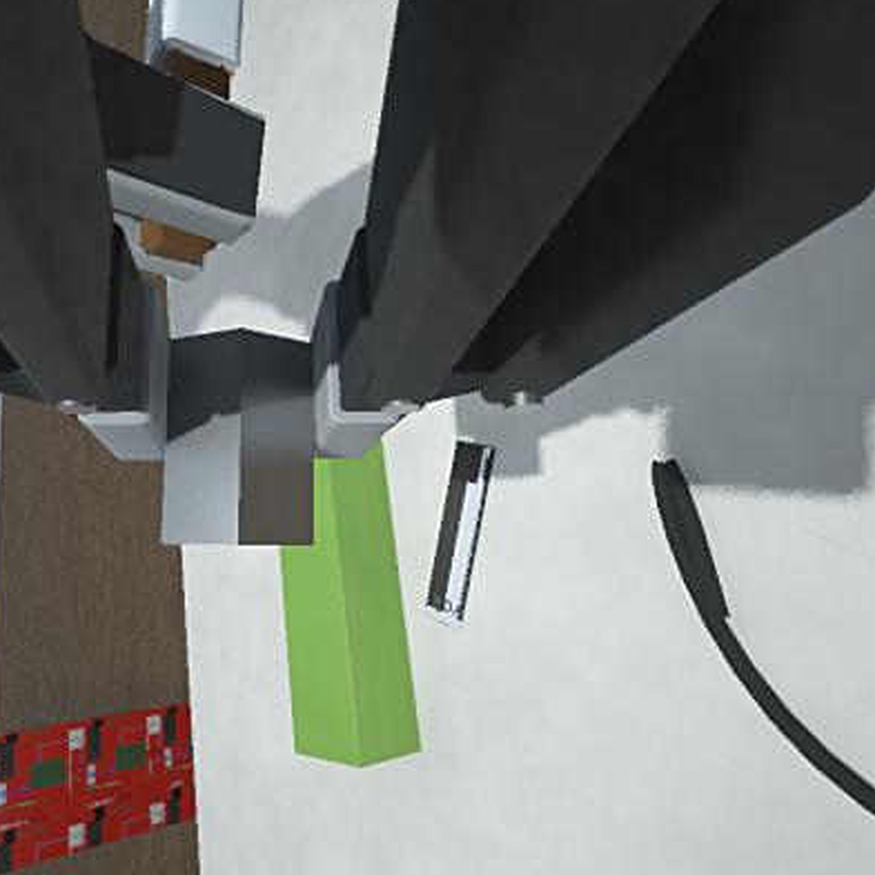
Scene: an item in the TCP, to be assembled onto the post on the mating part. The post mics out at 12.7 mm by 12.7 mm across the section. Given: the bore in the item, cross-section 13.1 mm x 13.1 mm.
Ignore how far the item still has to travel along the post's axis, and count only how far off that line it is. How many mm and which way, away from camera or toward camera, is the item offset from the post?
4.9 mm toward the camera.

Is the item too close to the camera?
Yes.

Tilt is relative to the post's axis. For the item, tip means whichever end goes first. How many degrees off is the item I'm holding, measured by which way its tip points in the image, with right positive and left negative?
-2°

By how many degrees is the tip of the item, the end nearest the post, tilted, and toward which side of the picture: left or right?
2° to the left

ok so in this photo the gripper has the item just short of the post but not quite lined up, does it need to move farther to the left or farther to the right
farther to the left

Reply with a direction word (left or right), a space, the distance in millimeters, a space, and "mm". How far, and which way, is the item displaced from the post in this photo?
right 12.7 mm

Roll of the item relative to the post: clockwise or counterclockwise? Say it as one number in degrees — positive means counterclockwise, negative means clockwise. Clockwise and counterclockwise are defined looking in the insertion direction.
+25

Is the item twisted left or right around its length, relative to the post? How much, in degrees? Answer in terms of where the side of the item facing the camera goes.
25° left
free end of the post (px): (179, 252)
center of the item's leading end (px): (242, 352)
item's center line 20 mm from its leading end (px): (240, 461)
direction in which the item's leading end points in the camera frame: [0.01, -0.98, 0.17]
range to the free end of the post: 12.6 cm
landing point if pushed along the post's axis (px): (247, 248)
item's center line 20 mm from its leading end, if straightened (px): (236, 462)
